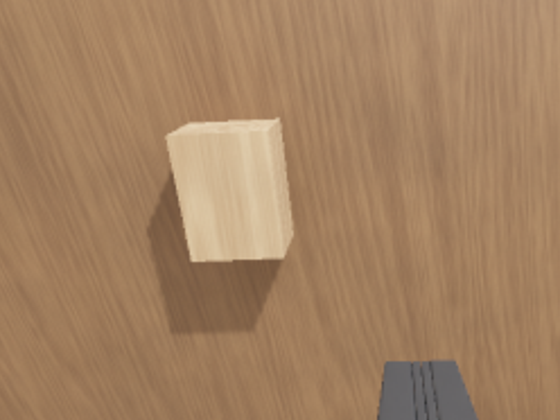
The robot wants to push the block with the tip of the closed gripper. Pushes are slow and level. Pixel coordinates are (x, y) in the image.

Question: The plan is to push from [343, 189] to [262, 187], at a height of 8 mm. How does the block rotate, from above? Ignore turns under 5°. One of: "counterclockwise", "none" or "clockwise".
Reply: none
